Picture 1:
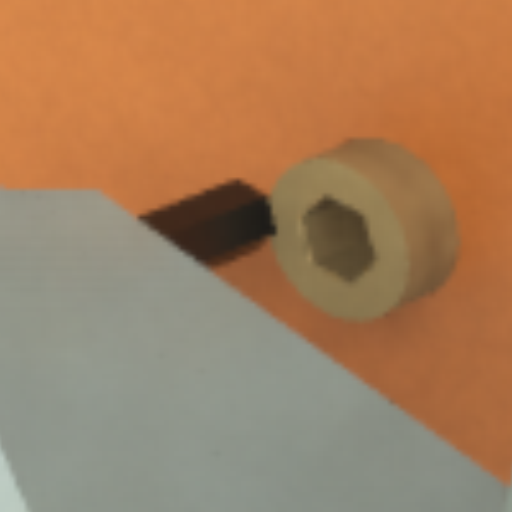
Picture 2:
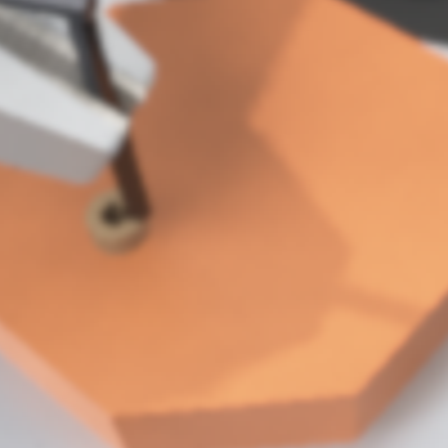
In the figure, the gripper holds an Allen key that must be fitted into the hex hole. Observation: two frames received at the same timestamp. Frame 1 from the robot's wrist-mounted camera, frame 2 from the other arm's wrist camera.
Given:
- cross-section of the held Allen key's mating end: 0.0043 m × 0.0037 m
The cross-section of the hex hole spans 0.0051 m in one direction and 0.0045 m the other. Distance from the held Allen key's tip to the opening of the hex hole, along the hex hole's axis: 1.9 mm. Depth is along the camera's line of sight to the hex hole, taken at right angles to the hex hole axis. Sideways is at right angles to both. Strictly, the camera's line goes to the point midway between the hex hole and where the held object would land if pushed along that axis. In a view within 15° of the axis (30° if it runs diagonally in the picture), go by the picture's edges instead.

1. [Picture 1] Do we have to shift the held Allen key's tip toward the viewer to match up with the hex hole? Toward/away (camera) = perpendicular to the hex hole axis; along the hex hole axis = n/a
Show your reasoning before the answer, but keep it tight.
Picture 1: leading end at [249, 213], hex hole at [336, 240]
Picture 2: leading end at [139, 212], hex hole at [115, 213]
Let g be the gap along the axis, d the offset away from picture 1's camera, and s the offset downward in picture 1
s ≈ -3.2 mm
In picture 1 it looks 3.5 mm out along the axis: 0.69 g + 0.73 d + 0.01 s = 3.5
In picture 2 it looks 3.6 mm across the axis (right is positive): 0.99 d - 0.15 s = 3.6
Solving: g = 1.8 mm, d = 3.2 mm
So: Yes
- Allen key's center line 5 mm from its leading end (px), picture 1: [191, 236]
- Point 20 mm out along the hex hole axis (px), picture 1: [91, 349]
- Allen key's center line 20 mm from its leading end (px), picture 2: [114, 130]
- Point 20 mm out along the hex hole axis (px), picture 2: [89, 129]
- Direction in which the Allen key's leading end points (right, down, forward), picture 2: [0.11, 0.56, 0.82]
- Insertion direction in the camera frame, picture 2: [0.11, 0.58, 0.81]
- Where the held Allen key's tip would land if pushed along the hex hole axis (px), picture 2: [141, 220]
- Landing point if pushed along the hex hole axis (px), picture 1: [272, 204]
